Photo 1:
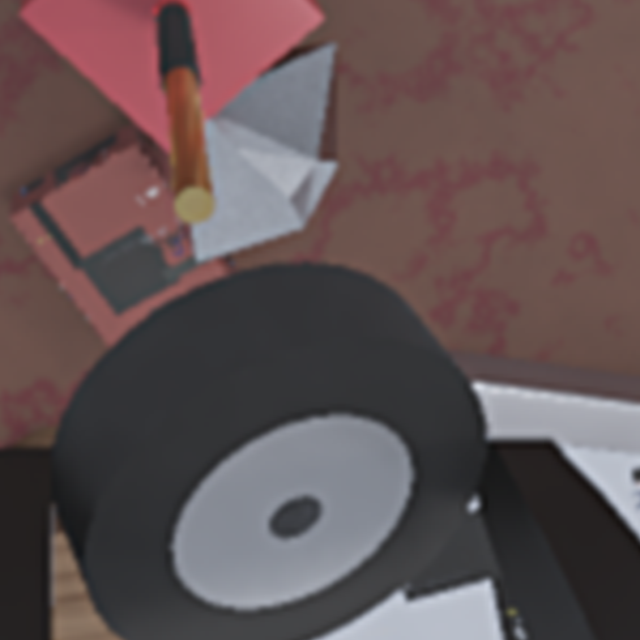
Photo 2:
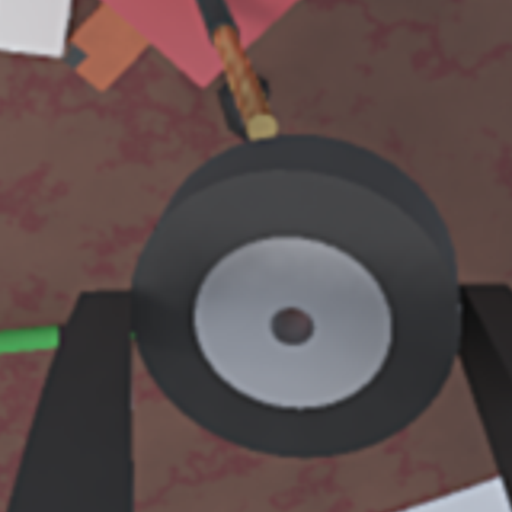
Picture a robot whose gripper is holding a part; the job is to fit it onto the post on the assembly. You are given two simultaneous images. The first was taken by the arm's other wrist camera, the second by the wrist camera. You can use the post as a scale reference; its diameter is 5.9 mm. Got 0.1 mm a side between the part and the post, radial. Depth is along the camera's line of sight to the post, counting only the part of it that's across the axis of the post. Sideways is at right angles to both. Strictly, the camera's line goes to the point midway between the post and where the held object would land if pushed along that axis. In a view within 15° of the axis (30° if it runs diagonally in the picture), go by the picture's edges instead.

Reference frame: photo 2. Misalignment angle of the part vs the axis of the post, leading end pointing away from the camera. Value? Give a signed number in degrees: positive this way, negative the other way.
+12
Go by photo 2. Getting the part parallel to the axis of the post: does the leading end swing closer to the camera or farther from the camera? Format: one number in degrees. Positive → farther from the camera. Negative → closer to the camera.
-12
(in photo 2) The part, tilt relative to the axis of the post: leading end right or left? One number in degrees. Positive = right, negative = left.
+15
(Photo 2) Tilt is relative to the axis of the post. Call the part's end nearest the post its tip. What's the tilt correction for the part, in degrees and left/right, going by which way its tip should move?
15° left
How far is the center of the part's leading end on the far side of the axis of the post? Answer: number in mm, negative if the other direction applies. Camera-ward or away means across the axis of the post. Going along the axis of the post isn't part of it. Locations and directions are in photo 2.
-2.7
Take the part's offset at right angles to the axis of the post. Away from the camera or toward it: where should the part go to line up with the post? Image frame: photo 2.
Away from it
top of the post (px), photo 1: (195, 205)
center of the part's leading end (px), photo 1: (245, 432)
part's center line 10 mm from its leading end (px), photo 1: (280, 491)
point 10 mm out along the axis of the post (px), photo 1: (198, 236)
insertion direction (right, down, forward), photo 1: [0.04, -0.59, 0.80]
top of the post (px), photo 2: (261, 127)
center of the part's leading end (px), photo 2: (303, 278)
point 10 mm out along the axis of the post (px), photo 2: (271, 151)
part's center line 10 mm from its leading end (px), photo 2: (295, 311)
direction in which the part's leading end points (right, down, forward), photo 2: [0.25, -0.49, 0.84]
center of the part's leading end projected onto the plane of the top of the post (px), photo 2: (246, 120)
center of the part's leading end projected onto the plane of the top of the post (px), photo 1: (216, 216)
